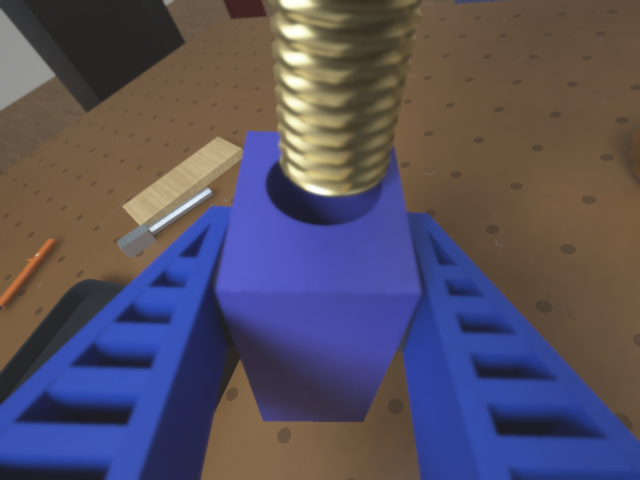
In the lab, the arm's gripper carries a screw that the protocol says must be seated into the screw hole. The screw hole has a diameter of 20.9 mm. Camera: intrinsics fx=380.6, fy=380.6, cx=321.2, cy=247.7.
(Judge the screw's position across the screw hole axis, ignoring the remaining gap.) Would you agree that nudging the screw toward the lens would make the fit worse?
No
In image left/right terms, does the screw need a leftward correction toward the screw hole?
Yes
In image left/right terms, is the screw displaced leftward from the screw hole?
No
